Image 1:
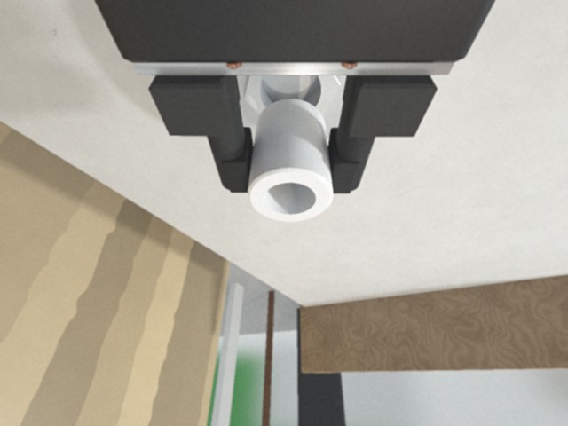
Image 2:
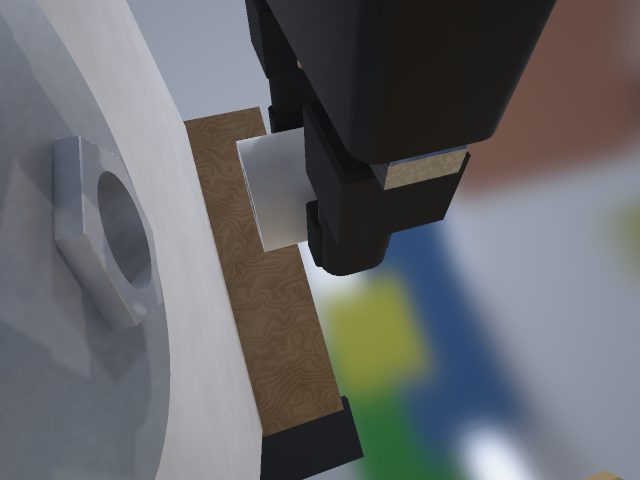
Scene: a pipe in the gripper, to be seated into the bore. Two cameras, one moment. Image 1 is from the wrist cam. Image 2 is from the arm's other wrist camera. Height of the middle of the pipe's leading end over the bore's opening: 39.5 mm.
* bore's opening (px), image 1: [290, 92]
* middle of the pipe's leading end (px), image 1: [290, 130]
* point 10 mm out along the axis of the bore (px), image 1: [290, 102]
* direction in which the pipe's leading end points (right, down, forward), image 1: [0.02, -0.82, 0.57]
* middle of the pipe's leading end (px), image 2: [250, 198]
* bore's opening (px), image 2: [128, 231]
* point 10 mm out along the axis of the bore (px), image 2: [160, 224]
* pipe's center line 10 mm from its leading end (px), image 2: [280, 191]
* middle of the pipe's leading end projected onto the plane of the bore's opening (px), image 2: [125, 227]
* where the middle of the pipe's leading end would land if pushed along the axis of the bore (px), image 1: [290, 89]
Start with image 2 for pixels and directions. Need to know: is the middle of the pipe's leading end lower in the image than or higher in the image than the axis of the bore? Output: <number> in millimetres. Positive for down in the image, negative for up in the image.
-1.5
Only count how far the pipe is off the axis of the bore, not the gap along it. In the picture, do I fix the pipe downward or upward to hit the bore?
Fix it downward in the picture.
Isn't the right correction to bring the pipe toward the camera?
No
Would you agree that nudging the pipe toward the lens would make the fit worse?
Yes
